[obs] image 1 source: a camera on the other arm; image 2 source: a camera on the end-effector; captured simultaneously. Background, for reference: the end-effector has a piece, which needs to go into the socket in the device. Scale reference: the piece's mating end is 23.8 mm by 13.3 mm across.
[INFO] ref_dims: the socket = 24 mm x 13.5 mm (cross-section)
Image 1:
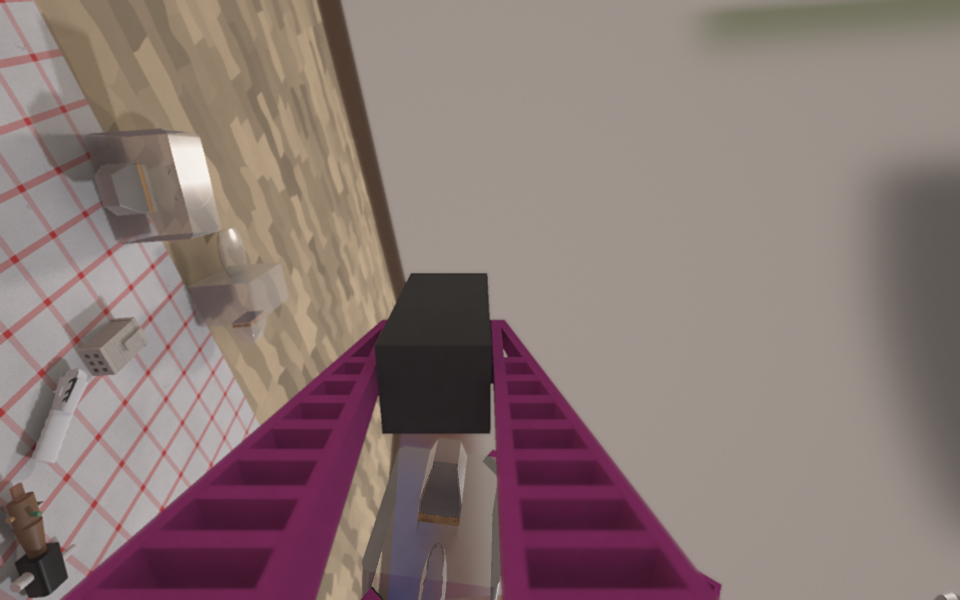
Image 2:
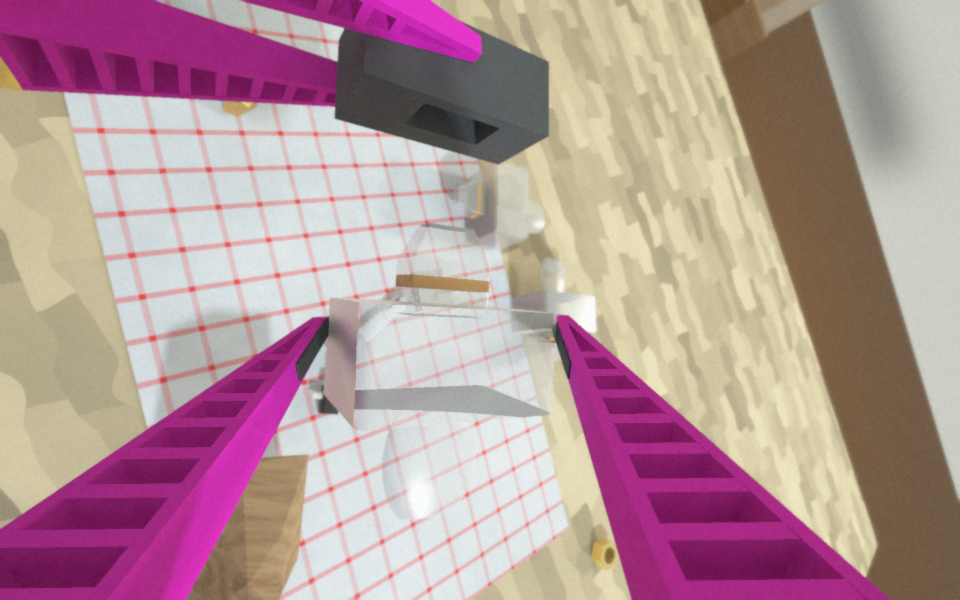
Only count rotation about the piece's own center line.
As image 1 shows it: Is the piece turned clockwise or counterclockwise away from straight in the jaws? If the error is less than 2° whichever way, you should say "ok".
counterclockwise
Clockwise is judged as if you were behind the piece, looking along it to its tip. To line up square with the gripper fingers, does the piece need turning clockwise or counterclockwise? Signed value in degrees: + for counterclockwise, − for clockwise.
+29
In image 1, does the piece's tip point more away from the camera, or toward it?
toward
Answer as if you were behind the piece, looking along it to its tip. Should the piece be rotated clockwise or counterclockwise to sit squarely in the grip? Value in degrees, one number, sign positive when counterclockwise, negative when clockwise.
+29
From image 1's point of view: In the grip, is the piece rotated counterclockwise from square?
yes
